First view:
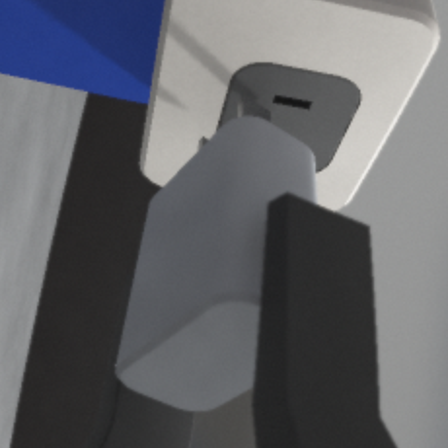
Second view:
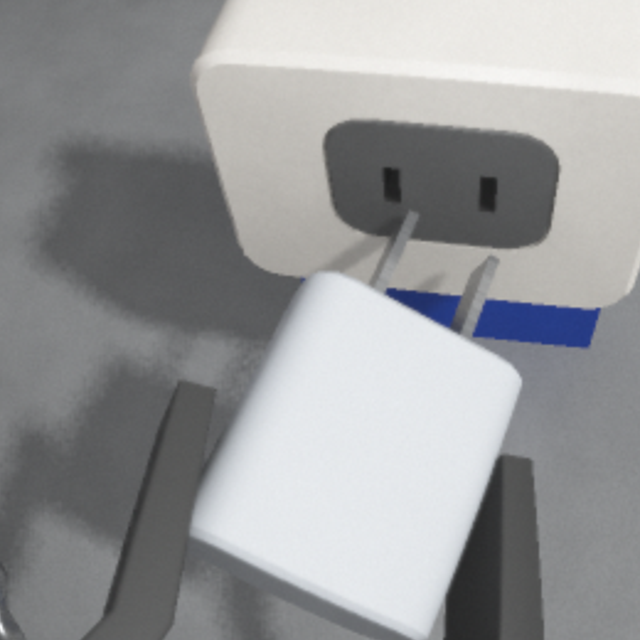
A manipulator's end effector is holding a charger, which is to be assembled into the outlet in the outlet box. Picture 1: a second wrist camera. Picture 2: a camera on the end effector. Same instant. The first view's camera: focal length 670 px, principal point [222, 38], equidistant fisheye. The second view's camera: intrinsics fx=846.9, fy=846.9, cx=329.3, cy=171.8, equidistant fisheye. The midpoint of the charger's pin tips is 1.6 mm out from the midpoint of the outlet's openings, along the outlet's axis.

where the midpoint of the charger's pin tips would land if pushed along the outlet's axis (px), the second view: [448, 234]

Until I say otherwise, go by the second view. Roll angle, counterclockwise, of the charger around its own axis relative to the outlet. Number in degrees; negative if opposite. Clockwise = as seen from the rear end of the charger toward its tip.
-25
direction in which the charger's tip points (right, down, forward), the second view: [0.39, -0.72, 0.57]
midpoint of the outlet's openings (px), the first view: [283, 124]
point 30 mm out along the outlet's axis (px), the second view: [403, 396]

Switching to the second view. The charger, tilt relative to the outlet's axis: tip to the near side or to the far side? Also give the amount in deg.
near side, 2 degrees
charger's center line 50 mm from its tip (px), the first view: [214, 353]
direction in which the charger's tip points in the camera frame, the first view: [0.07, -0.51, 0.86]
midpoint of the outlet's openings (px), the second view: [439, 190]
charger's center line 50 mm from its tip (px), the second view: [298, 581]
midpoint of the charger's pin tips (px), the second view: [446, 243]

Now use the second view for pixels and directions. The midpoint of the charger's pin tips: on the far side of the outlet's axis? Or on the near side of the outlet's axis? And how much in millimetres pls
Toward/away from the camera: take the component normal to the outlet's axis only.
far side, 9.2 mm

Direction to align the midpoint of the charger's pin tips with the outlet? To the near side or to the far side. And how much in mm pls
near side, 9.2 mm
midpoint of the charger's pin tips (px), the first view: [234, 125]

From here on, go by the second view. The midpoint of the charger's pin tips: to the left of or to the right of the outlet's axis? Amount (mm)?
right, 2.1 mm

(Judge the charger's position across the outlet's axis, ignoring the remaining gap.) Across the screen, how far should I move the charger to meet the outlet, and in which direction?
2.1 mm to the left
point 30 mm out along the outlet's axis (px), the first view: [278, 262]

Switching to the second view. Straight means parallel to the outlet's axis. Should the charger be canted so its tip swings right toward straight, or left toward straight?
Left

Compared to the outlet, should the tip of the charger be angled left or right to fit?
Left.
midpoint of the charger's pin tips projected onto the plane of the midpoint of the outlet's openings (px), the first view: [234, 119]
